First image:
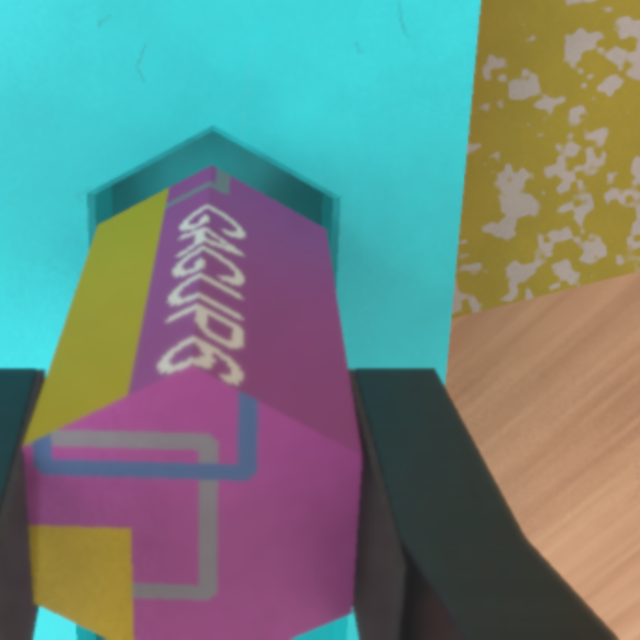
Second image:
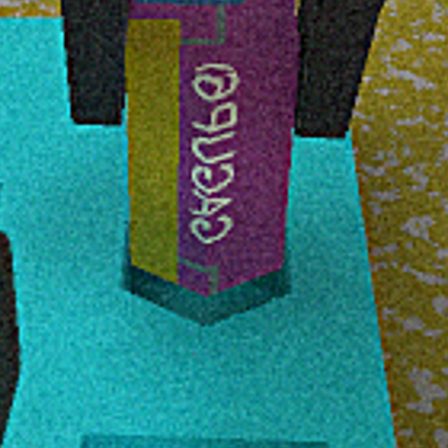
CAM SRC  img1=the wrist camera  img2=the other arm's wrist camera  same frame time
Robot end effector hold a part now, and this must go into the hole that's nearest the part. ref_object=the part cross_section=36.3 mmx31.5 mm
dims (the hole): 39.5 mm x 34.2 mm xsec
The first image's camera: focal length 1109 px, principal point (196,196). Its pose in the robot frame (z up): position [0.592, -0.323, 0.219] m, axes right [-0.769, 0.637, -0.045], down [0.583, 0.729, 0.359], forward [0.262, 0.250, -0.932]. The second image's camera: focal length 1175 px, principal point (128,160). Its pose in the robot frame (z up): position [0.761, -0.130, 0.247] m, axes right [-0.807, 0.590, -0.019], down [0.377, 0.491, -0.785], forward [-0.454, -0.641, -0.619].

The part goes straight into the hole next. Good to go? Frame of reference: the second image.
Yes. It's lined up and straight, so push it straight in.
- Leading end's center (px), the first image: (211,286)
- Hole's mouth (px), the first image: (212,261)
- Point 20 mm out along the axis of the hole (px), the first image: (208,326)
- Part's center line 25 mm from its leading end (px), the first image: (203,377)
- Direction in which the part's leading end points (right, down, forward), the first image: [0.05, -0.36, 0.93]
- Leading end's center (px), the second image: (206,236)
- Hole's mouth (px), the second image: (205,256)
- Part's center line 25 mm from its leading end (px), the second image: (208,144)
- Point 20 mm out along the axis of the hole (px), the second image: (208,186)
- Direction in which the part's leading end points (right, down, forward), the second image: [0.02, 0.79, 0.62]
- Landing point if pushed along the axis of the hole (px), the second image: (205,259)
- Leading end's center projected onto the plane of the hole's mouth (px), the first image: (212,266)
